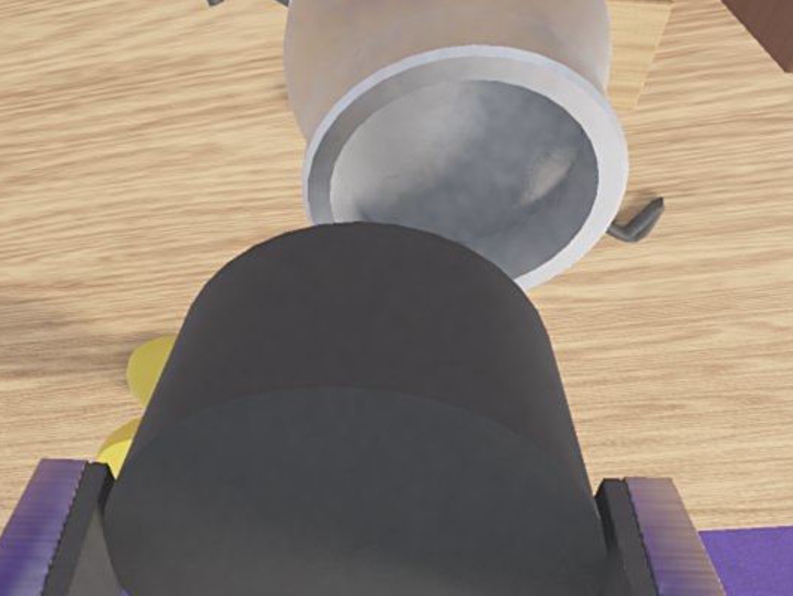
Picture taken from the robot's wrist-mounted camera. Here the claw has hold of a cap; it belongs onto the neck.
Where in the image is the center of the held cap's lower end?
(363, 381)
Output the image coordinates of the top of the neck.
(462, 198)
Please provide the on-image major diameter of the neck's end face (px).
316 px
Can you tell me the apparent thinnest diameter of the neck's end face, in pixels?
245 px
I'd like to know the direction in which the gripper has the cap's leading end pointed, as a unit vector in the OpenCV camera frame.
[0.06, -0.52, 0.85]
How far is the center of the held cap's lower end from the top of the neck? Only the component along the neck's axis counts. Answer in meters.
0.020 m
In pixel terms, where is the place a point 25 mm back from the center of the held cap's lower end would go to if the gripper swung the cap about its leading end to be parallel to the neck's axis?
(359, 572)
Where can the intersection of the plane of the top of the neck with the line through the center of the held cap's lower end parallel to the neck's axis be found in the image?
(365, 276)
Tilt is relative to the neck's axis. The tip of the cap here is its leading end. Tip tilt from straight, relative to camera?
10° away from the camera.
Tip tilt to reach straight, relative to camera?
10° toward the camera.
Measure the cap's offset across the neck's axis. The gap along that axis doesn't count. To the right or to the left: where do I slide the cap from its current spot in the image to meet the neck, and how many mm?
To the right, 15 mm
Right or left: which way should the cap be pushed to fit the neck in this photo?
It should be pushed to the right.
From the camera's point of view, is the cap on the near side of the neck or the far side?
The far side.
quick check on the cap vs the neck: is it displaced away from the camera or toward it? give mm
away from the camera, 15 mm
